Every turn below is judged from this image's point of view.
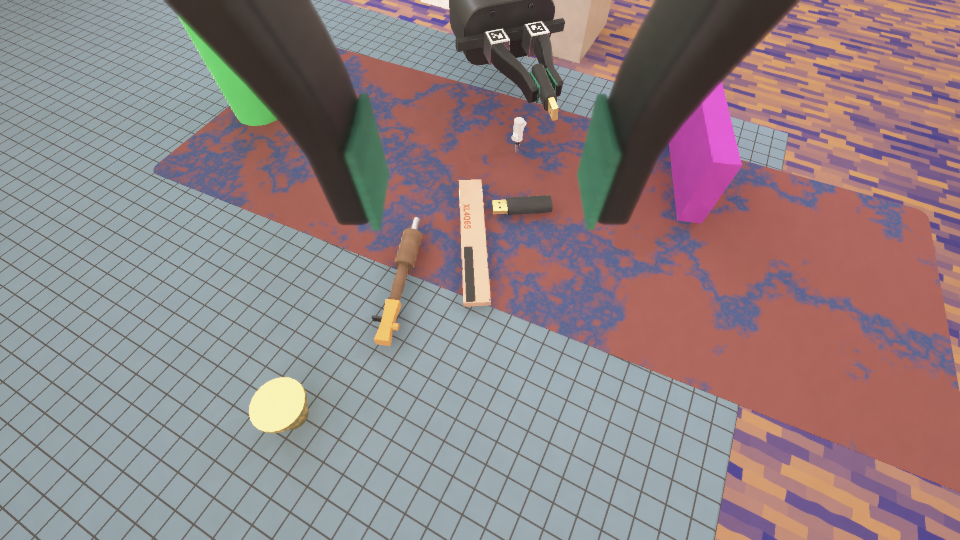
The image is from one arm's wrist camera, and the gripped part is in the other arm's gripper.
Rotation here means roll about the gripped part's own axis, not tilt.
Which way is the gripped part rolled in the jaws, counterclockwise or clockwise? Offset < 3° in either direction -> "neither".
Counterclockwise
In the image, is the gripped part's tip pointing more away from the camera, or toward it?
Toward
